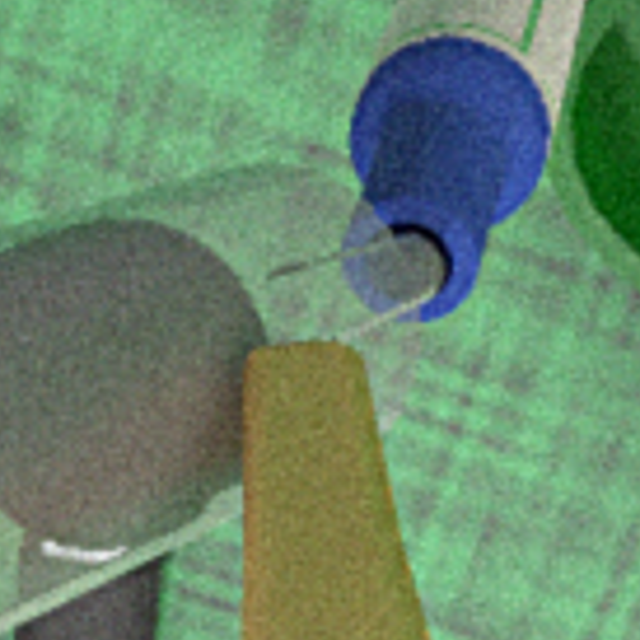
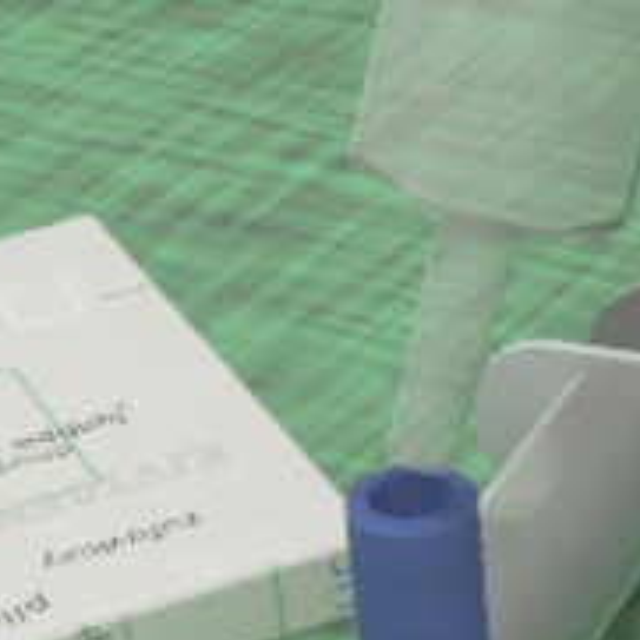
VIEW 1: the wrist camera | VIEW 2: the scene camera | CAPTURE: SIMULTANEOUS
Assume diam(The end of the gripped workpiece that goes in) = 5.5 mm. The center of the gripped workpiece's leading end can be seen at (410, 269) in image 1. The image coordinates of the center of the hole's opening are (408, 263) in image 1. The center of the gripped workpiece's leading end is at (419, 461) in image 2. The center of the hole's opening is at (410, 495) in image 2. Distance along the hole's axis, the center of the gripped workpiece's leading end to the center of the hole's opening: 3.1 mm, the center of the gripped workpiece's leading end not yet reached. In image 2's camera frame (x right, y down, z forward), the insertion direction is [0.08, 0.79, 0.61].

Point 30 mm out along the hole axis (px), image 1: (334, 490)
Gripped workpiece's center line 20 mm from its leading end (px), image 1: (266, 323)
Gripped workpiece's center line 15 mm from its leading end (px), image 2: (475, 242)
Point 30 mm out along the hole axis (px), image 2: (372, 74)
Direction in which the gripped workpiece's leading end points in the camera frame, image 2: [-0.23, 0.88, 0.41]
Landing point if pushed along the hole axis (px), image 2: (423, 501)
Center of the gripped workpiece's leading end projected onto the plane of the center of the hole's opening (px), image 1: (417, 249)
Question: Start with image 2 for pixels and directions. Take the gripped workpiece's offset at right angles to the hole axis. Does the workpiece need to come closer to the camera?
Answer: No.
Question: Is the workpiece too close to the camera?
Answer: Yes.
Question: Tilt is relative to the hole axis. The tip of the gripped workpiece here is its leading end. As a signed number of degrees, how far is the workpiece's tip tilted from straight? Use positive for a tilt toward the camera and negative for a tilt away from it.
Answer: +12°
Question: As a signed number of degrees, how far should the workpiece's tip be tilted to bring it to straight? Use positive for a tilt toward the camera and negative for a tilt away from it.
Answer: -12°
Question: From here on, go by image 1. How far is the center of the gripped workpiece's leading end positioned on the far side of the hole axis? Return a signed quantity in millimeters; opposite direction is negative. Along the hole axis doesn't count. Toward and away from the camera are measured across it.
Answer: -1.1
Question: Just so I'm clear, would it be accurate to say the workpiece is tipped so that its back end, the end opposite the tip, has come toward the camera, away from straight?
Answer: Yes
